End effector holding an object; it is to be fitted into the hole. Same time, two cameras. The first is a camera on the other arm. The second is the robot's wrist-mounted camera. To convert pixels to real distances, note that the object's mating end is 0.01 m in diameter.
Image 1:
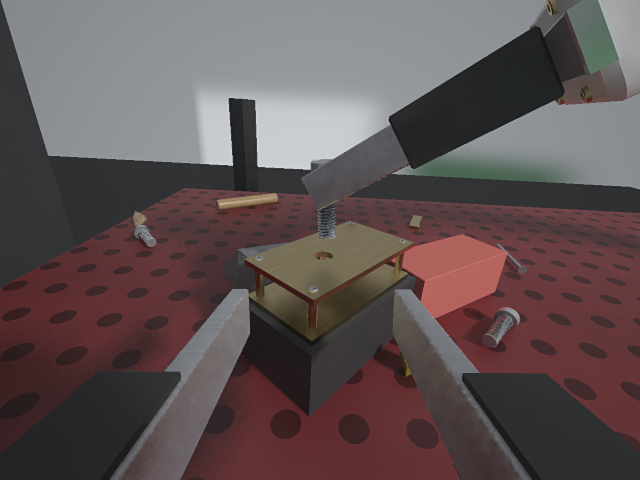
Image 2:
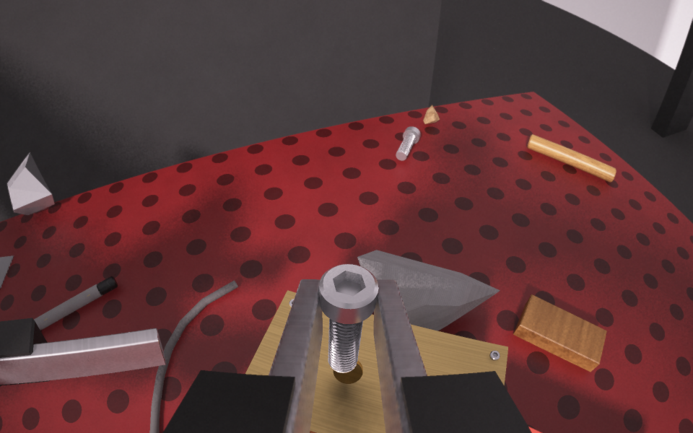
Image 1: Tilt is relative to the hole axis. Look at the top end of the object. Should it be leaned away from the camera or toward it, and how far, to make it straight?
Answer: Toward the camera, 4.3 degrees
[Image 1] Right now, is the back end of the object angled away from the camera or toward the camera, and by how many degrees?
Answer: Away from the camera, 4.3 degrees
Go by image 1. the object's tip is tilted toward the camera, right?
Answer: yes
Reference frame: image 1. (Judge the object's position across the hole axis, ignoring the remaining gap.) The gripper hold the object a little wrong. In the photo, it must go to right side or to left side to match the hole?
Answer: Left side
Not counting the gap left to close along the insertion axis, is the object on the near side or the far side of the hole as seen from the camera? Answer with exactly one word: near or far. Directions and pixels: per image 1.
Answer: near
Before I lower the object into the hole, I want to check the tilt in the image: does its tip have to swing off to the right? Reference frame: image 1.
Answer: No
